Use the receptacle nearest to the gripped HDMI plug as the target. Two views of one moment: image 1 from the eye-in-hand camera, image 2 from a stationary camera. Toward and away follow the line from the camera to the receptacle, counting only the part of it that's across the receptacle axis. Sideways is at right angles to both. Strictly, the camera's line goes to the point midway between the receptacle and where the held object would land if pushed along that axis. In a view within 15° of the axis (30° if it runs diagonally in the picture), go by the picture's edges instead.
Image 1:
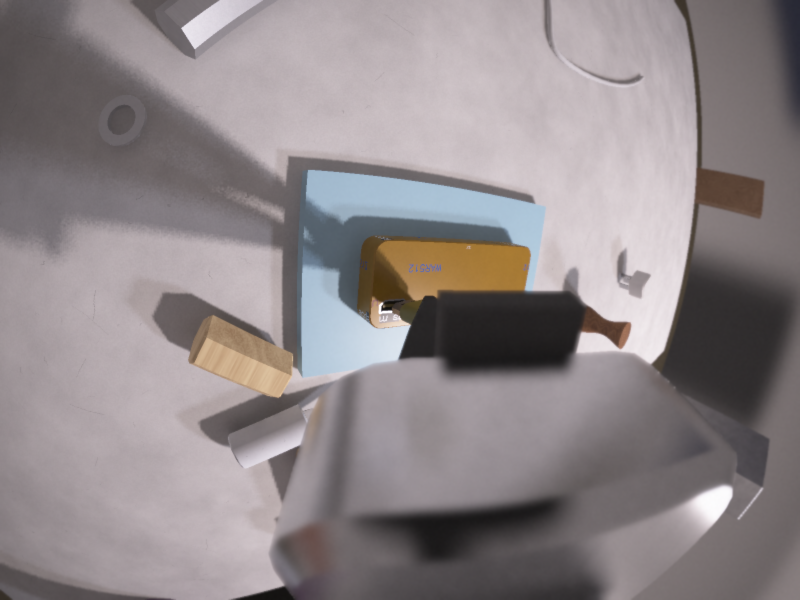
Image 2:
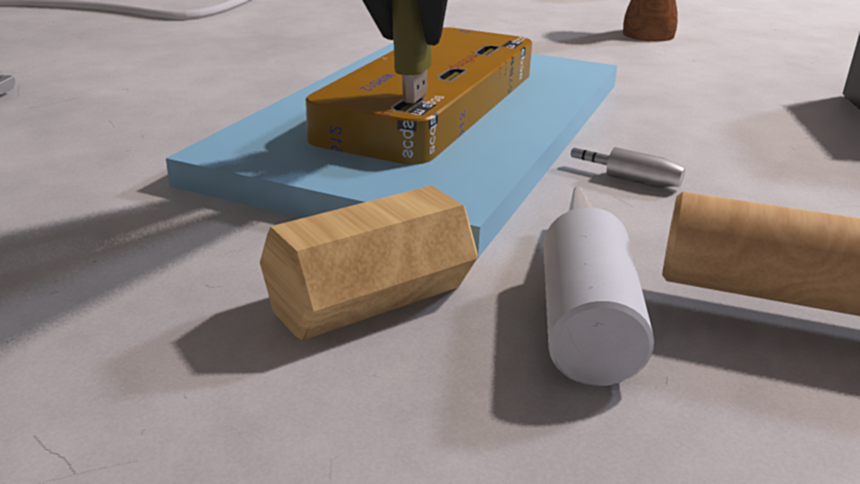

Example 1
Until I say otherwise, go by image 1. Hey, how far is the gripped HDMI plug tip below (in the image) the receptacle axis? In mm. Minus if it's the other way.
-2.6
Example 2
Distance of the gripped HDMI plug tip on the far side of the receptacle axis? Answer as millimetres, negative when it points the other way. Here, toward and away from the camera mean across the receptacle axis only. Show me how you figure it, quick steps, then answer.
Image 1: tip at [403, 305], receptacle at [394, 305]
Image 2: tip at [414, 97], receptacle at [407, 103]
Let g be the gap along the axis, d the offset away from image 1's camera, and s the offset downward in image 1
s ≈ -2.6 mm
In image 1 it looks 3.9 mm out along the axis: 0.58 g + 0.81 d + 0.01 s = 3.9
In image 2 it looks 2.0 mm out along the axis: 0.95 g + 0.18 d - 0.26 s = 2.0
Solving: g = 0.5 mm, d = 4.5 mm
=> +4.5
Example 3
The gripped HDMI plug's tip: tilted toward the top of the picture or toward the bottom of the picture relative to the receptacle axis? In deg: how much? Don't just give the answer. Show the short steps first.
Tip at [403, 305]
10 mm back along its center line: [415, 310]
If it were straight, that would be at [414, 311]
The difference has a component of 1.8 px toward the top of the picture
At about 2.13 px/mm, that's 1.8 / 2.13 = 0.8 mm
Its tail end leans asin(0.8 / 10) = 5° that way, so its tip points toward the bottom of the picture
=> 5 degrees down
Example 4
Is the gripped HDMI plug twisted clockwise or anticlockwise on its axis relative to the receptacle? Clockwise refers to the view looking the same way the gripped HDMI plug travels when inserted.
anticlockwise
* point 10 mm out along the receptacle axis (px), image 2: [407, 72]
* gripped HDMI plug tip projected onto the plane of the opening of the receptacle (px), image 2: [414, 99]
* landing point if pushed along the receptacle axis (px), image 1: [403, 304]
